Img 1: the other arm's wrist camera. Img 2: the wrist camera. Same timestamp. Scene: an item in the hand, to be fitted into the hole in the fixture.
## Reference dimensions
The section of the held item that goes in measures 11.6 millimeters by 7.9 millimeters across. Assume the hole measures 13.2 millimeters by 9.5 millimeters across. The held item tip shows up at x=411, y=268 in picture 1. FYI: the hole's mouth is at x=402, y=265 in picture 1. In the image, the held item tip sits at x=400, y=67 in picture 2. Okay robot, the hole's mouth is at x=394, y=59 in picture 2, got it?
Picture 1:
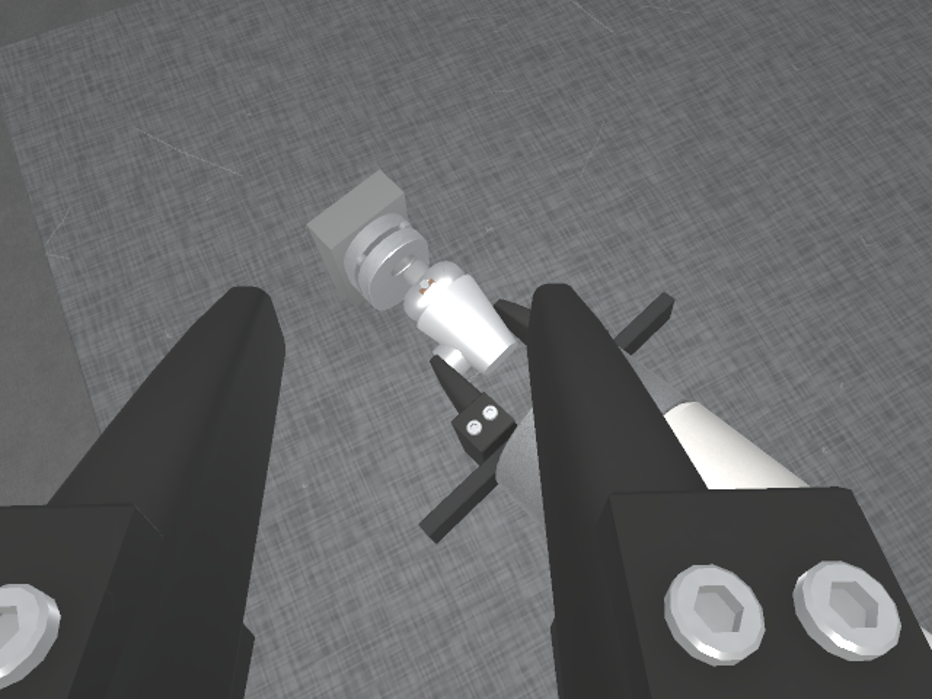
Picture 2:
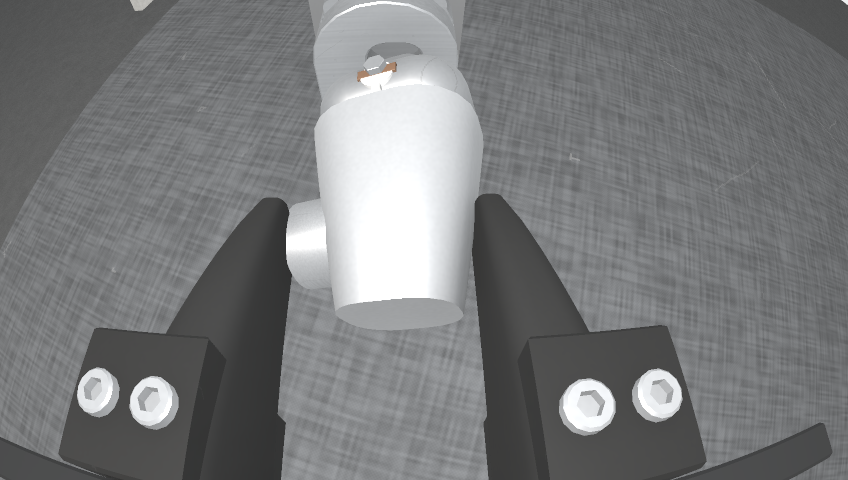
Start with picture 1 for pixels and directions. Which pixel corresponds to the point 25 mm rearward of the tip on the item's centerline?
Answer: x=449, y=307
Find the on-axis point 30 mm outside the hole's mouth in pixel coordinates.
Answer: x=448, y=311
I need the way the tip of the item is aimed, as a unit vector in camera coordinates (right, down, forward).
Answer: [-0.68, -0.70, 0.22]
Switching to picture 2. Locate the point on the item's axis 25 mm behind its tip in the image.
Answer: x=399, y=152
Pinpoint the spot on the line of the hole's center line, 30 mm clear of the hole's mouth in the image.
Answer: x=392, y=158
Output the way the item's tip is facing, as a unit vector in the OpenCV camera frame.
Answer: [-0.03, -0.90, 0.43]
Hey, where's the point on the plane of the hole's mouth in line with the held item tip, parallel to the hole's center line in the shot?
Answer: x=400, y=56
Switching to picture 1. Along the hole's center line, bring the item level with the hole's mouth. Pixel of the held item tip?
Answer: x=405, y=262
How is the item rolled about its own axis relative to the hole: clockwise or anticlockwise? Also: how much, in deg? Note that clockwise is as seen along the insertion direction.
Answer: anticlockwise, 18 degrees
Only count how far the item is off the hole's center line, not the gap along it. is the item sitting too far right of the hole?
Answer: yes
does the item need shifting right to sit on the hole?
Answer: no
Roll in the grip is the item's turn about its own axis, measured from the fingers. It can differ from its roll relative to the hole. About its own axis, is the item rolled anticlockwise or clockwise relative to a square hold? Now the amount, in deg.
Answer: anticlockwise, 18 degrees
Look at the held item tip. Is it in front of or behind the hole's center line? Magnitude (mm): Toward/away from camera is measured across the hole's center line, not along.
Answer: in front, 1 mm
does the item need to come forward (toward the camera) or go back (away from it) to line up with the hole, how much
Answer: back, 1 mm
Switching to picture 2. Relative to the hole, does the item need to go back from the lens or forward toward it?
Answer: Back from the lens, 1 mm.
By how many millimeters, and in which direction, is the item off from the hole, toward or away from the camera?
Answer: 1 mm toward the camera
